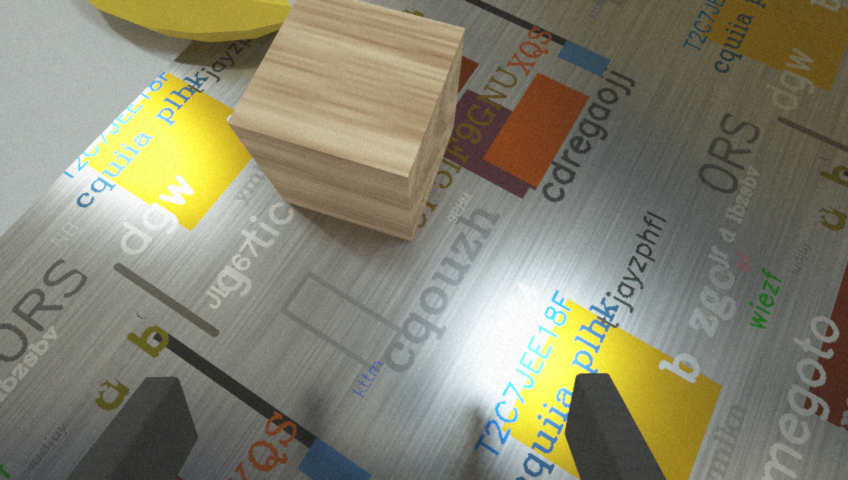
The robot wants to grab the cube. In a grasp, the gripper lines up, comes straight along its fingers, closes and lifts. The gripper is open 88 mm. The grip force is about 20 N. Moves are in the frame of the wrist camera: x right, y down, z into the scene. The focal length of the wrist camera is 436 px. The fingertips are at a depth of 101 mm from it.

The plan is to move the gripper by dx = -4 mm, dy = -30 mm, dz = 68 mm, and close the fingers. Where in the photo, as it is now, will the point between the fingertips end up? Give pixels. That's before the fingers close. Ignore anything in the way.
(386, 261)

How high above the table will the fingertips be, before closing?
14 mm

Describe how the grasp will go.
The fingers miss it, and close on air.

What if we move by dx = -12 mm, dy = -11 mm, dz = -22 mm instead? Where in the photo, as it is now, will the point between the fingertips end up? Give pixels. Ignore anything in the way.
(302, 391)

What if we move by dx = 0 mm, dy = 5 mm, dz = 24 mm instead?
(388, 390)

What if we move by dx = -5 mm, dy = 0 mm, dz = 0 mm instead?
(358, 406)

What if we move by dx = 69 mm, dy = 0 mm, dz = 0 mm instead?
(675, 406)

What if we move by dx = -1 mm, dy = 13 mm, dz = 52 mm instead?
(391, 386)

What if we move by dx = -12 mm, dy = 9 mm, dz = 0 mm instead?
(326, 446)

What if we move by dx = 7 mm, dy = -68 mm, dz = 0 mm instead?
(409, 112)

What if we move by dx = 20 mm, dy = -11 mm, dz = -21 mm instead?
(474, 387)
